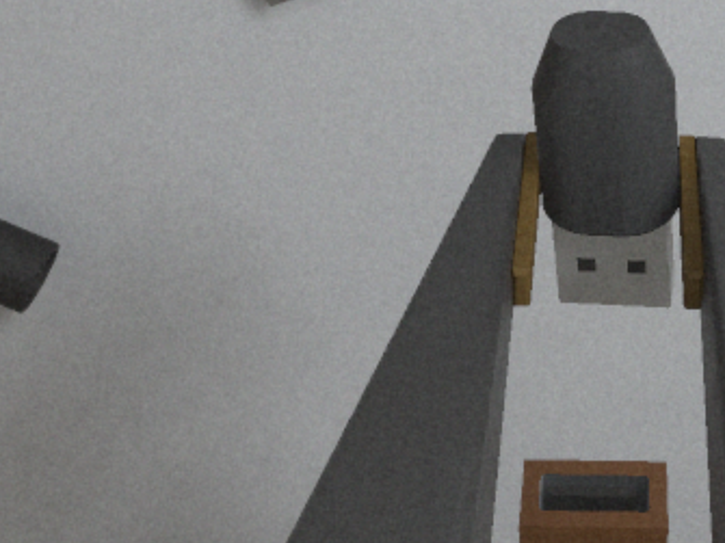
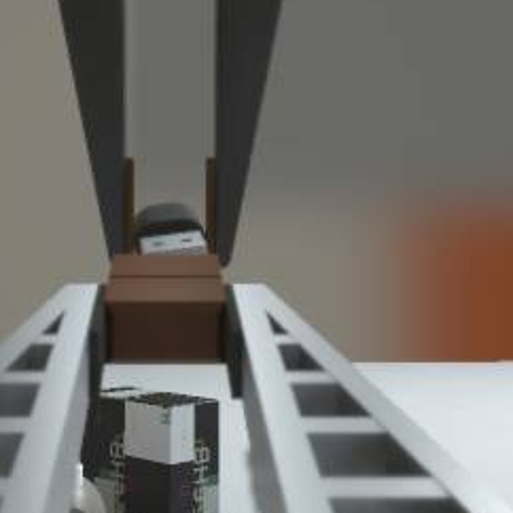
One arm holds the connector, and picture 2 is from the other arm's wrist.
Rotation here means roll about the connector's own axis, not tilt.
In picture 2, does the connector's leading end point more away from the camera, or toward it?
toward

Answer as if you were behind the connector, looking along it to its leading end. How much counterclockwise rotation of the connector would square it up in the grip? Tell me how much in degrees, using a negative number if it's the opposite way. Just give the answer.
7

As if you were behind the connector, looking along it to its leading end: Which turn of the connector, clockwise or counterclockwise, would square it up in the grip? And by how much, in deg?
7° counterclockwise

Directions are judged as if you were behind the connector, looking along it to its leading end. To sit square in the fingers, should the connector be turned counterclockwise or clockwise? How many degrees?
7° counterclockwise

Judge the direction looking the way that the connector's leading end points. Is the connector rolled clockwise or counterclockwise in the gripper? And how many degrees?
7° clockwise
